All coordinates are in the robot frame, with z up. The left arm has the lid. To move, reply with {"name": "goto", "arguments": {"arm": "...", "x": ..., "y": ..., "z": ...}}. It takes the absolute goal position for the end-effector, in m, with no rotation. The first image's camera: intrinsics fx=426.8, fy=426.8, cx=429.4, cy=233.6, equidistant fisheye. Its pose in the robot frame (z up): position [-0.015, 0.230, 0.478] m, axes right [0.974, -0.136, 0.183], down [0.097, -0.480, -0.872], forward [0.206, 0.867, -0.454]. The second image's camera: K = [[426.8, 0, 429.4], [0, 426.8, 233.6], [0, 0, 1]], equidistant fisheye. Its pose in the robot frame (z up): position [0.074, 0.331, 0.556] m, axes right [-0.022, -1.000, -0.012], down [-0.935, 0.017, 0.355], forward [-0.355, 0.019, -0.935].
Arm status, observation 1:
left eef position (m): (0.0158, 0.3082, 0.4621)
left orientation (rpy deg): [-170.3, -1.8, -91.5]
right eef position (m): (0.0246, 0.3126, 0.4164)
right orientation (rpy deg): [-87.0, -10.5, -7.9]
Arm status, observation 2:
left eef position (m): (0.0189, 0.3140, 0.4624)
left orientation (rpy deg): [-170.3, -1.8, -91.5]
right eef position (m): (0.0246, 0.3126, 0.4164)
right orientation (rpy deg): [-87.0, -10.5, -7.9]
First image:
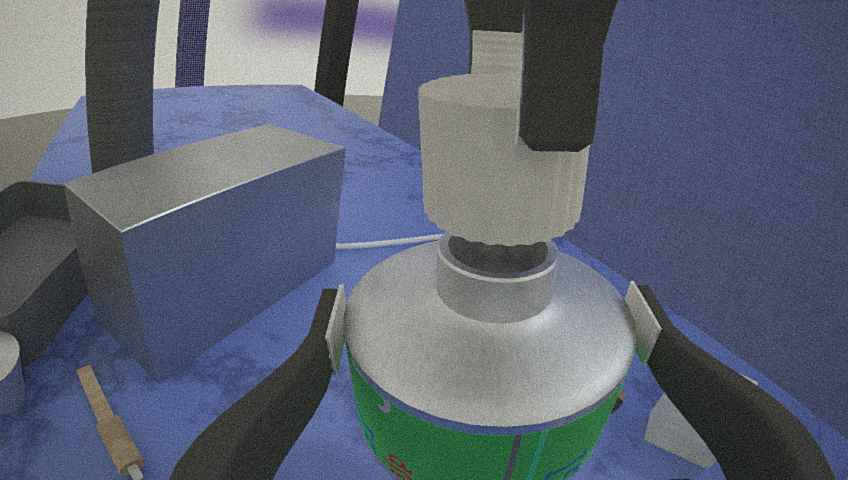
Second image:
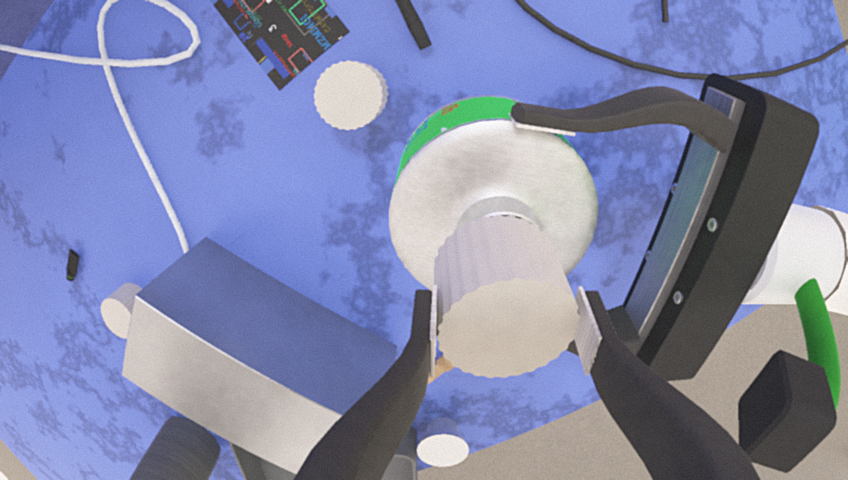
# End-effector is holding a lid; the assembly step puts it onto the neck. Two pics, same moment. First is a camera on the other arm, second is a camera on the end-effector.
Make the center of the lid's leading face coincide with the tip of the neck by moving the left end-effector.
{"name": "goto", "arguments": {"arm": "left", "x": 0.0194, "y": 0.3106, "z": 0.4531}}
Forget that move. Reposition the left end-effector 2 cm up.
{"name": "goto", "arguments": {"arm": "left", "x": 0.0189, "y": 0.3140, "z": 0.4824}}
